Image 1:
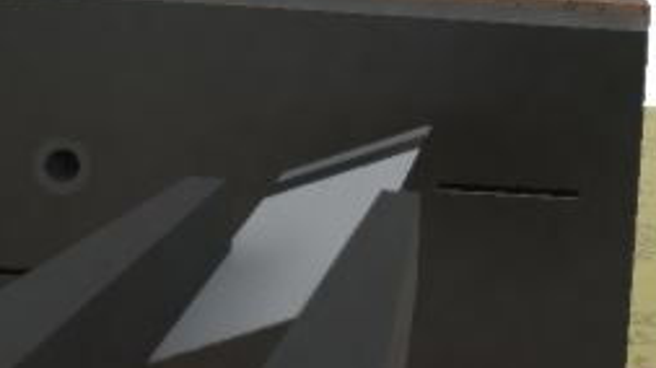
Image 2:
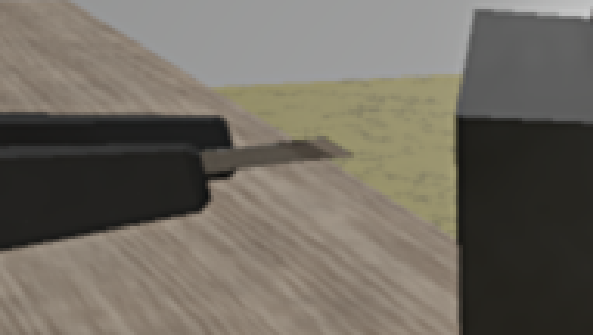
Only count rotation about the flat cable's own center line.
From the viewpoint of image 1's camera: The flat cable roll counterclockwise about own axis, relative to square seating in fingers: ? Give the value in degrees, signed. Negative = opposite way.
23
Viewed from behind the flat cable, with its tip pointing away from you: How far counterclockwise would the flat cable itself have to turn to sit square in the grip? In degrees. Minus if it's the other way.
-23
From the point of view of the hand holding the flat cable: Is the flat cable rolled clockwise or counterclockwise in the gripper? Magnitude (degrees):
23 degrees counterclockwise
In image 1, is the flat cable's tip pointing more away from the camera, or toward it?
away
